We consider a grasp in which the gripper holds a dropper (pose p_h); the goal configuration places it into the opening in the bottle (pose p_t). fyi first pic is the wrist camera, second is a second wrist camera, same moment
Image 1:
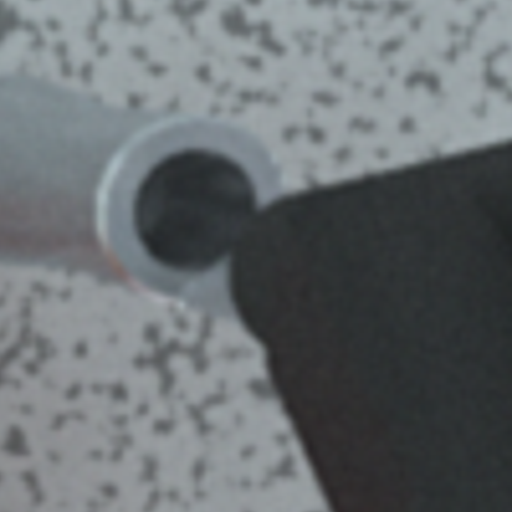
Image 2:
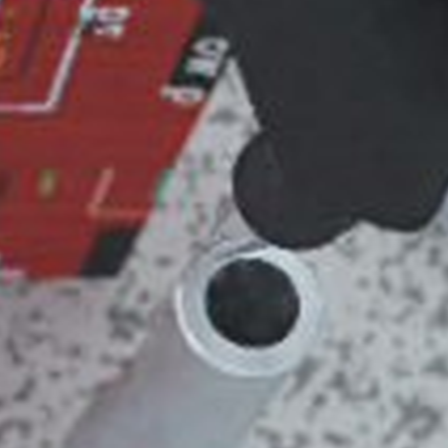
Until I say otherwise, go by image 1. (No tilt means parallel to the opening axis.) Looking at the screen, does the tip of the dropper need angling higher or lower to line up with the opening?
Higher

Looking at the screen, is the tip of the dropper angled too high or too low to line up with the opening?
Too low

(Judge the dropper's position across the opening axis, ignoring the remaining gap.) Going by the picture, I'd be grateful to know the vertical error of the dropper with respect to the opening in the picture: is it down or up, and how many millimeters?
Down, 5.0 mm
